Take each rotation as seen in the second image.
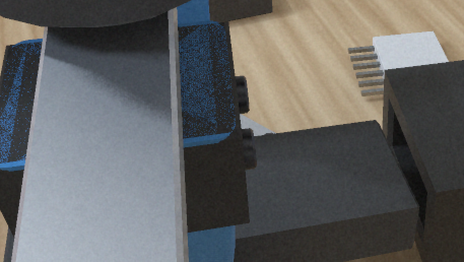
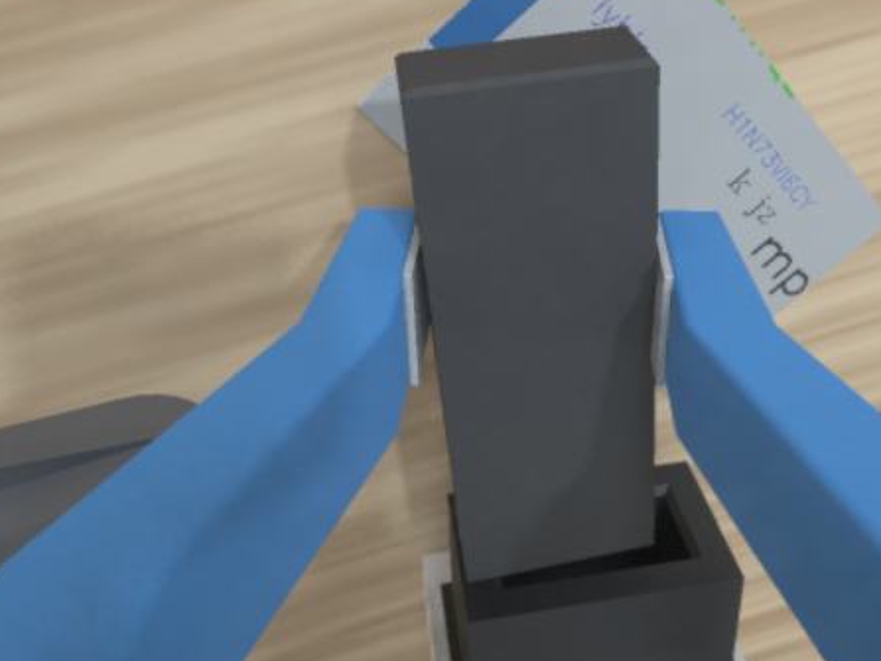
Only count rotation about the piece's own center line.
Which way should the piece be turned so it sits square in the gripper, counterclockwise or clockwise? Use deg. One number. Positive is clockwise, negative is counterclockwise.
+11.8

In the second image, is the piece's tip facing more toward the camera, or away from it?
away
